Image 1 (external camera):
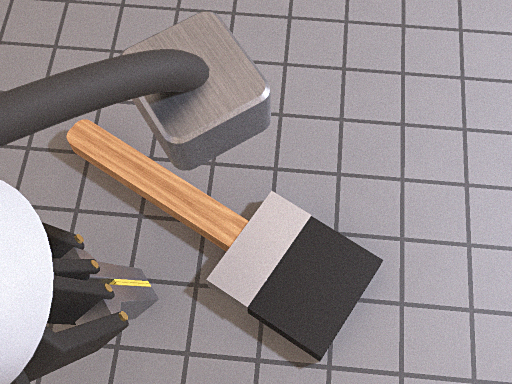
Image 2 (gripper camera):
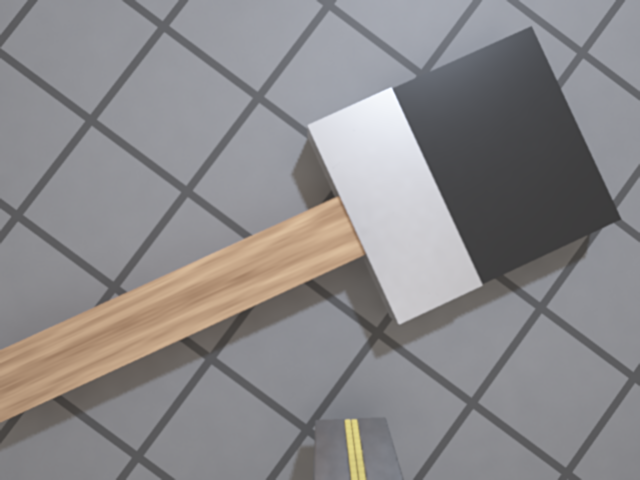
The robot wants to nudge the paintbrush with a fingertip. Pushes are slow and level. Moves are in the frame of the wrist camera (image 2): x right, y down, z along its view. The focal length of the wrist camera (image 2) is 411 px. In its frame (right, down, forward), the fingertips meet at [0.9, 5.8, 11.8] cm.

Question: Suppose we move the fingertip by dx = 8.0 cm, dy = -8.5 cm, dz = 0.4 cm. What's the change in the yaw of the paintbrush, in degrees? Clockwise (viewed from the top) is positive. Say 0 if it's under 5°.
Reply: -12
